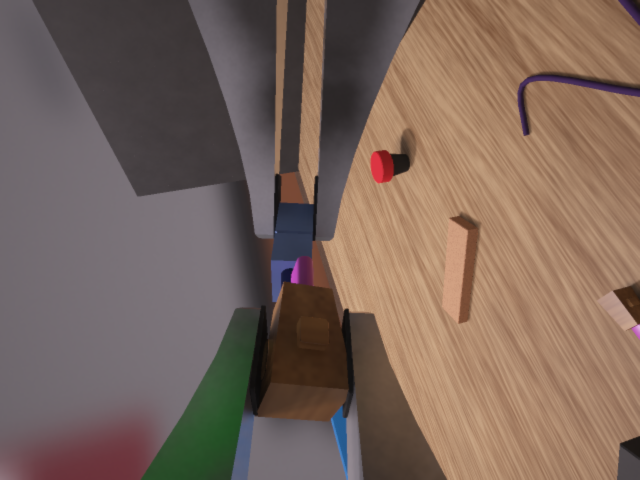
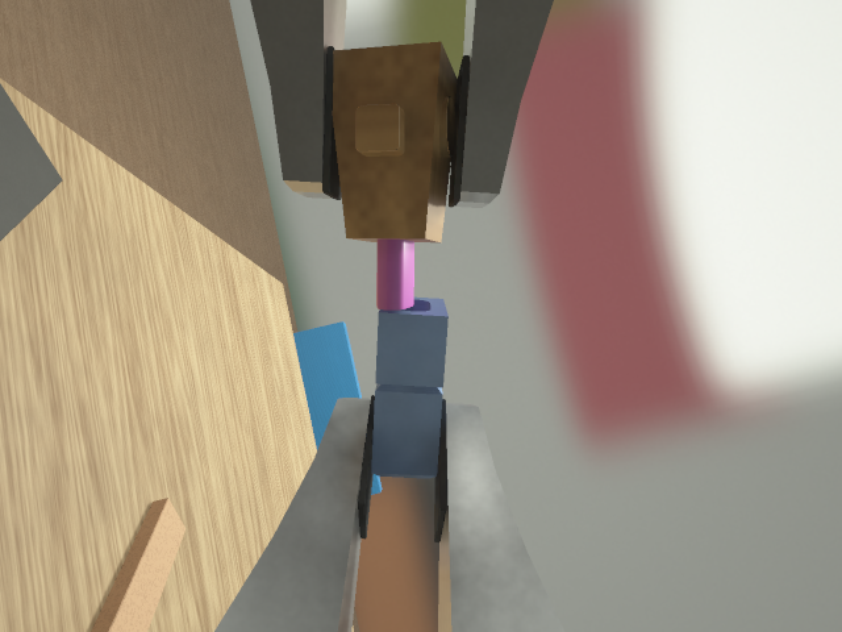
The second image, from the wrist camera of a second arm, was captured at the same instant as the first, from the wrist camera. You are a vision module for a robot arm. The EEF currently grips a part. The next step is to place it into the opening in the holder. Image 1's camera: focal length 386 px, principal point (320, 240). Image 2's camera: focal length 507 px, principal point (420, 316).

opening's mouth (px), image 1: (291, 282)
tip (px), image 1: (301, 267)
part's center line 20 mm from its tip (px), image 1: (302, 348)
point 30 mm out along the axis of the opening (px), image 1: (280, 406)
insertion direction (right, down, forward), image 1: [0.00, -0.64, 0.77]
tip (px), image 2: (395, 307)
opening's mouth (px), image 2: (414, 304)
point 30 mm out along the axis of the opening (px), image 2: (426, 84)
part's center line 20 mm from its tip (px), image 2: (397, 154)
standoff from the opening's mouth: 0.5 mm
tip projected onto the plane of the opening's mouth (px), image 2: (395, 311)
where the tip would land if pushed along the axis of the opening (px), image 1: (302, 266)
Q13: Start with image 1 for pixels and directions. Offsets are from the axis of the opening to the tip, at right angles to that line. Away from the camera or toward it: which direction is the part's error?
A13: Toward the camera.
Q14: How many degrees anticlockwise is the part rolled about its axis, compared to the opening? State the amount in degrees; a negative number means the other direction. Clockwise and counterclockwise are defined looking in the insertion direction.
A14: -13
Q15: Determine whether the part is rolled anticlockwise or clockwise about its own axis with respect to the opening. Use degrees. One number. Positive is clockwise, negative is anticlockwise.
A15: 13
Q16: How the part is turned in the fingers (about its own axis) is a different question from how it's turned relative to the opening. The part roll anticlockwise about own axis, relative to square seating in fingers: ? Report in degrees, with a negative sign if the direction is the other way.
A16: -13
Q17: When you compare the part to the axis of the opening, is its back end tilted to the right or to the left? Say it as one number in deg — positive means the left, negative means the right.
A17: -3
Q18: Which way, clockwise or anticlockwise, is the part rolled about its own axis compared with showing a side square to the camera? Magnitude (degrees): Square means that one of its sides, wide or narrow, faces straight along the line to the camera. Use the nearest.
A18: 15 degrees clockwise
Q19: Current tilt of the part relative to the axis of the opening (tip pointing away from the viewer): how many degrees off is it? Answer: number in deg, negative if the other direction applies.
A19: -6
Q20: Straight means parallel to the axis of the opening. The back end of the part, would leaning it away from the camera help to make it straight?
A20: No
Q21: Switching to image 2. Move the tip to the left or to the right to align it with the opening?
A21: right
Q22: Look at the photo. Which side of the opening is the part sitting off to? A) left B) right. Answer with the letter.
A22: A
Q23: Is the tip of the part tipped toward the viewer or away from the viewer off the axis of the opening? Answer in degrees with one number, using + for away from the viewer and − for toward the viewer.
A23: -6
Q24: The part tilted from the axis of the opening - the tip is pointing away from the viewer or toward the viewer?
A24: toward
